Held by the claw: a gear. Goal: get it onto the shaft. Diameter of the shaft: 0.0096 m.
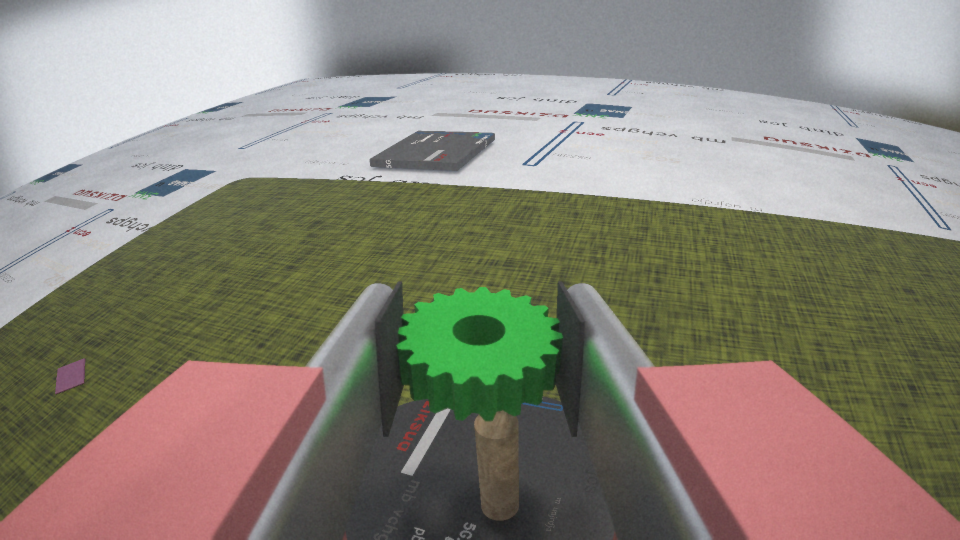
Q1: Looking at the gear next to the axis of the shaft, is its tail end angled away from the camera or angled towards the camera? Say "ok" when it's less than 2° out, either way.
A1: ok
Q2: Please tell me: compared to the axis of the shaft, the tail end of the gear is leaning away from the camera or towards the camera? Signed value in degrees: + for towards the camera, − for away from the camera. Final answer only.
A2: 0.1
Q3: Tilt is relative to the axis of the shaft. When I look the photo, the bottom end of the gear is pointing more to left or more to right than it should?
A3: left
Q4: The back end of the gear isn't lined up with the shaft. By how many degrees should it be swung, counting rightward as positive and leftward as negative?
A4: -3.0°
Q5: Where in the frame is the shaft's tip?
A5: (496, 416)
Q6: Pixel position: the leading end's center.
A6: (479, 365)
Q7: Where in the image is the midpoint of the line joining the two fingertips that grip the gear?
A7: (479, 331)
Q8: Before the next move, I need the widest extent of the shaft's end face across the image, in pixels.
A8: 26 px
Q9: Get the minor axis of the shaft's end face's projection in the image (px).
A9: 18 px
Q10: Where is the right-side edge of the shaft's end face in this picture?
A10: (508, 415)
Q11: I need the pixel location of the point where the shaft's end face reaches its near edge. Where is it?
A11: (496, 425)
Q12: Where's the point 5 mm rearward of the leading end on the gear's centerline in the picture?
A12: (478, 345)
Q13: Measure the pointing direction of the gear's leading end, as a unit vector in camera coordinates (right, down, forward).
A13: [0.00, 0.88, 0.48]
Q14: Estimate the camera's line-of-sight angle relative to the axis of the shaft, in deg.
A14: 45.5°
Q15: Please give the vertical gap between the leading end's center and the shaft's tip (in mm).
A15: 14.5 mm
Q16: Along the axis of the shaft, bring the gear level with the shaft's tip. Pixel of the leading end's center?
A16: (482, 417)
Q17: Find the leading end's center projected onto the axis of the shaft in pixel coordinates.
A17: (493, 364)
